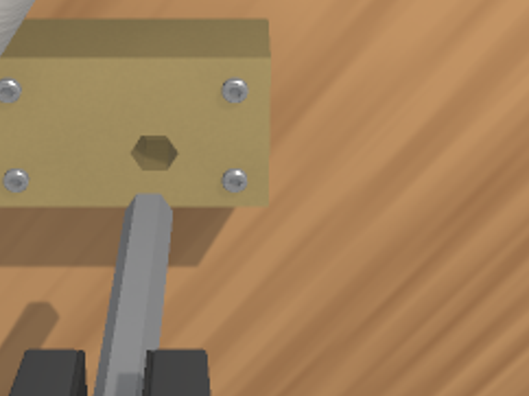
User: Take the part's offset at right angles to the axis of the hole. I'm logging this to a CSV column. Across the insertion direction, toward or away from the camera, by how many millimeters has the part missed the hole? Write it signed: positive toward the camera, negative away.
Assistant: -3.5
